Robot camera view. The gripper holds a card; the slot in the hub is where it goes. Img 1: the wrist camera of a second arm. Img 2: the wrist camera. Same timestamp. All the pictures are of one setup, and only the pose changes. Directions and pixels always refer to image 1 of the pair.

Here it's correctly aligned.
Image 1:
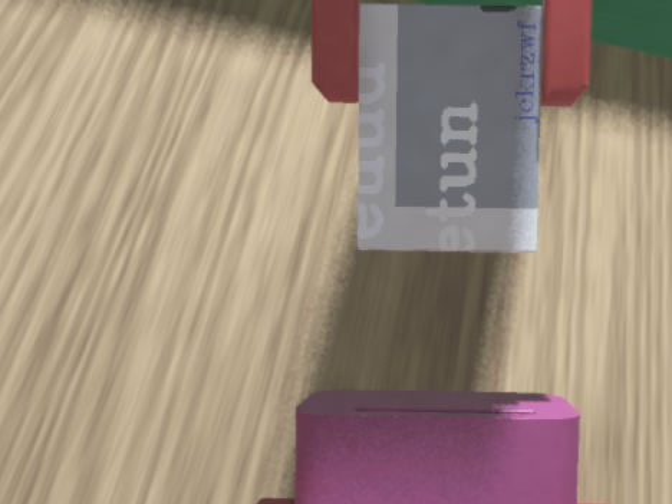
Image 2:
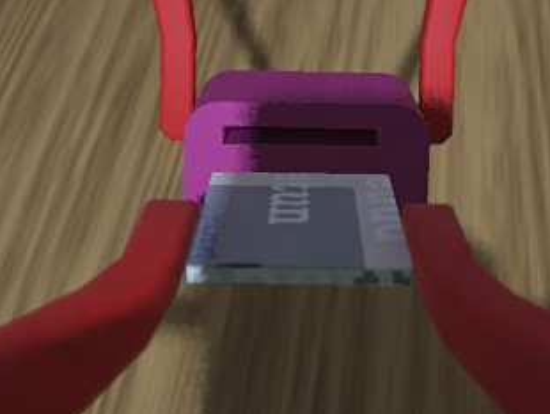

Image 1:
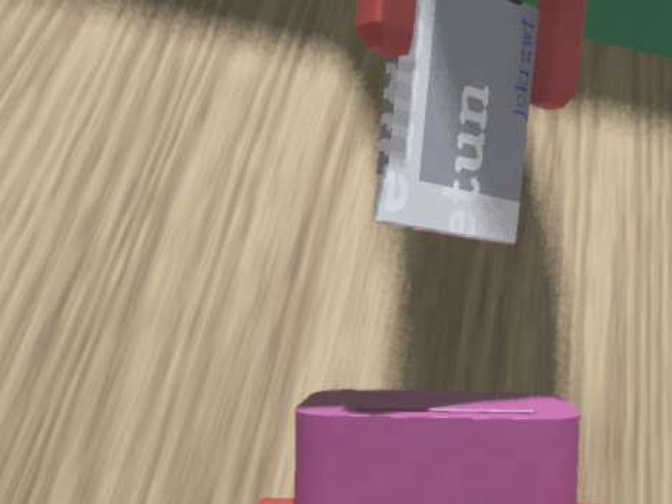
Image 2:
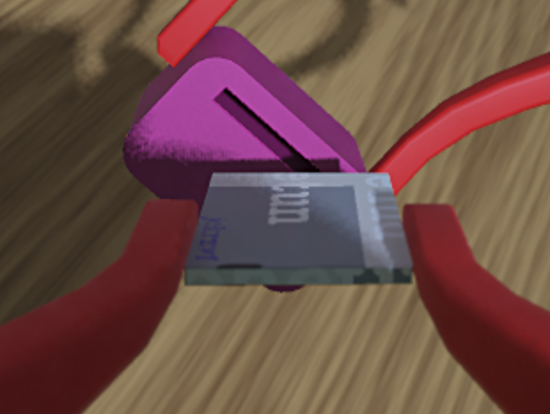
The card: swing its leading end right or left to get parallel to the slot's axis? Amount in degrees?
Right, 4.6°
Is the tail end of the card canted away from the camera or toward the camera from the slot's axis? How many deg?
Away, 0.5°
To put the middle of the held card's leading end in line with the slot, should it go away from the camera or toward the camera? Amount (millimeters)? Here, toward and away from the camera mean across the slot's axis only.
Away, 4 mm
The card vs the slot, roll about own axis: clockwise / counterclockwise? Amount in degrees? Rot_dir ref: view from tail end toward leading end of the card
Counterclockwise, 43.7°
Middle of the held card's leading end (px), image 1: (448, 233)

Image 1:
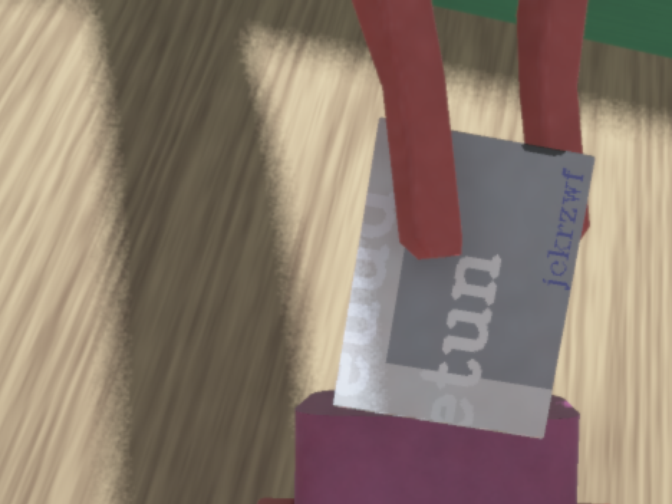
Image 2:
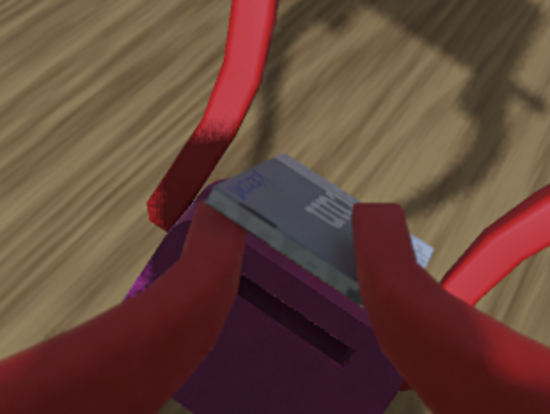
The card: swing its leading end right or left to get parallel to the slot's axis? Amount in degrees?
Right, 8.6°
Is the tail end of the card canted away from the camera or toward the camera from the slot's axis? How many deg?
Toward, 0.8°
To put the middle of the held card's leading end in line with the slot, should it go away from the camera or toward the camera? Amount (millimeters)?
Away, 19 mm
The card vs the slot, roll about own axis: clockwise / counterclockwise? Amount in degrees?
Counterclockwise, 3.3°
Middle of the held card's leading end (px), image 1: (438, 421)

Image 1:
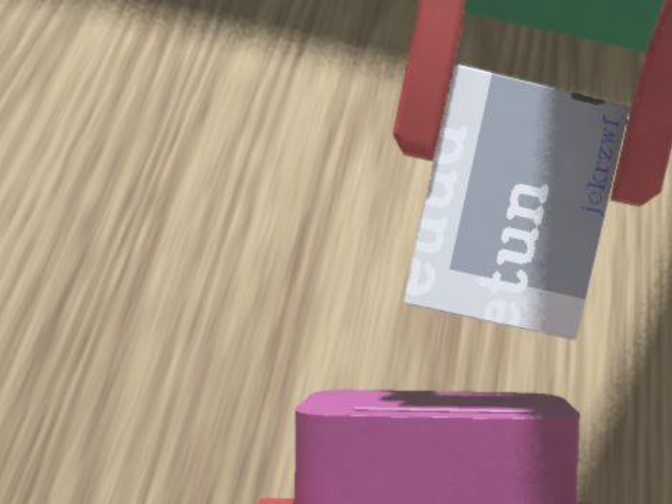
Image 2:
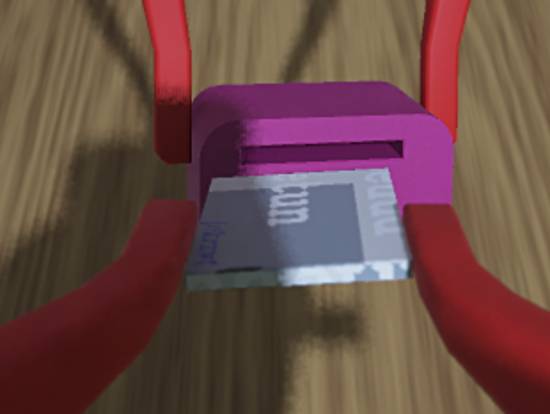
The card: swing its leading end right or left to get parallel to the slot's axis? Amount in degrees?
Right, 11.2°
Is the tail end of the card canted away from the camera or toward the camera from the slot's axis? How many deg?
Away, 0.6°
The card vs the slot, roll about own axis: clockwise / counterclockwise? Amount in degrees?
Counterclockwise, 4.4°
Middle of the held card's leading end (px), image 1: (489, 321)

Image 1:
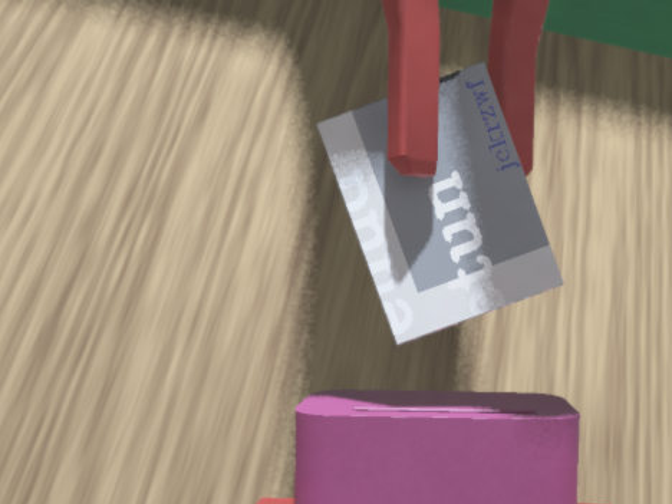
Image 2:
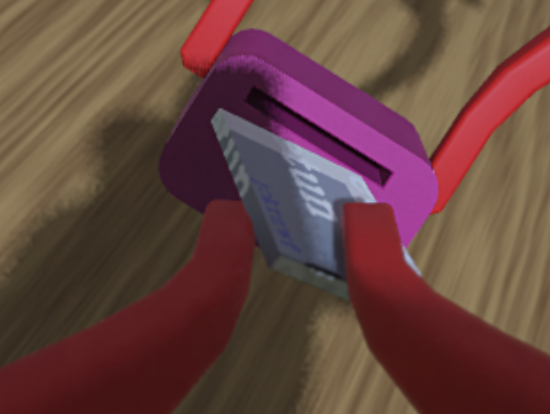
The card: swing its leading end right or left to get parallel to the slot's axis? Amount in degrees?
Left, 21.1°
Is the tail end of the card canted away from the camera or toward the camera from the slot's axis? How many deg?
Away, 3.0°
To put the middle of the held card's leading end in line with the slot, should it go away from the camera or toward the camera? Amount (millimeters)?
Toward, 1 mm
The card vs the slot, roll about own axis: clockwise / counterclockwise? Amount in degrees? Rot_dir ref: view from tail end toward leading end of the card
Clockwise, 0.5°
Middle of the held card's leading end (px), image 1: (480, 315)
